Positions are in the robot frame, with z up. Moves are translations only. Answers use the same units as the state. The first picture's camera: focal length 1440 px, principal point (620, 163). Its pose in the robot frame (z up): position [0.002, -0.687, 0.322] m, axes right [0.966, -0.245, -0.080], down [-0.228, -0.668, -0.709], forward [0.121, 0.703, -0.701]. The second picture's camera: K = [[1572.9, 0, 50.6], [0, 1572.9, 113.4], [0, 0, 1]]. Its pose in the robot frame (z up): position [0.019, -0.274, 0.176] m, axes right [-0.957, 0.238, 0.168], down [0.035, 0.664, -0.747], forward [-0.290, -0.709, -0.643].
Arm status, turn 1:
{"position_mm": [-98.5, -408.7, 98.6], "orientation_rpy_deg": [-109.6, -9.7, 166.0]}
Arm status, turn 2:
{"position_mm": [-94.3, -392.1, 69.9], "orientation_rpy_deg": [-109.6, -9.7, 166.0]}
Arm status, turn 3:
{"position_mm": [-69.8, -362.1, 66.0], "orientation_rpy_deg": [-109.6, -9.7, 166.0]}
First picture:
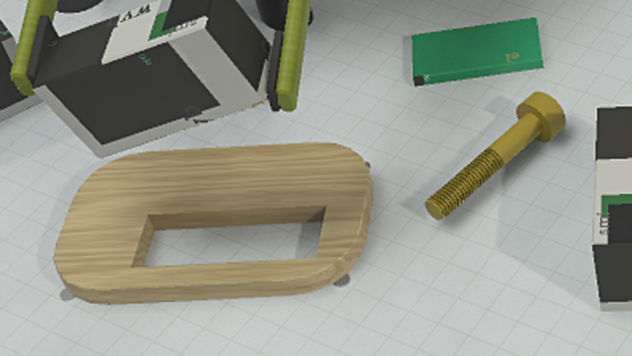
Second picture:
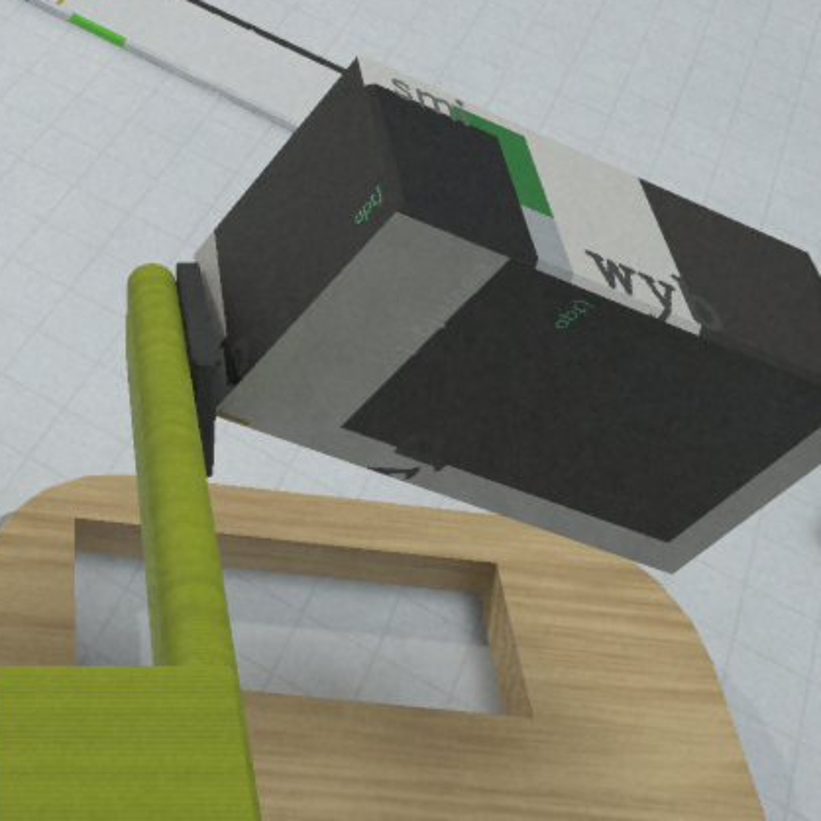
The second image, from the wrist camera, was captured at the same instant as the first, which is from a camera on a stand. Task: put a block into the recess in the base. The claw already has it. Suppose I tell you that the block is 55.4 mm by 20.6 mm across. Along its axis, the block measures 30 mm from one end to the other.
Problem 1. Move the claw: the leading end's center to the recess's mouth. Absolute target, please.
[-71.3, -368.2, 18.6]
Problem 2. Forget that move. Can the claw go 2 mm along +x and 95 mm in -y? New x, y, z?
[-67.8, -457.1, 66.0]
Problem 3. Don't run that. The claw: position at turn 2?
[-94.3, -392.1, 69.9]
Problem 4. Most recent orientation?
[-109.6, -9.7, 166.0]
